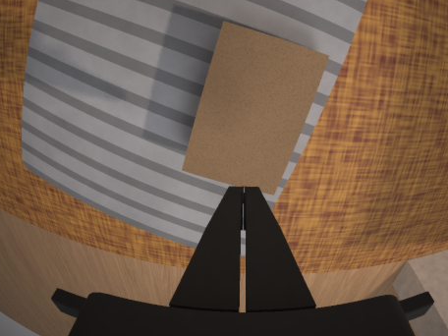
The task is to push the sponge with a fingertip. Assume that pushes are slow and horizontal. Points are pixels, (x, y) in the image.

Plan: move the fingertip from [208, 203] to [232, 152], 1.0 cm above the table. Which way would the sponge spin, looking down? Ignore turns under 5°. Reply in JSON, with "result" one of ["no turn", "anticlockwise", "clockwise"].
{"result": "no turn"}
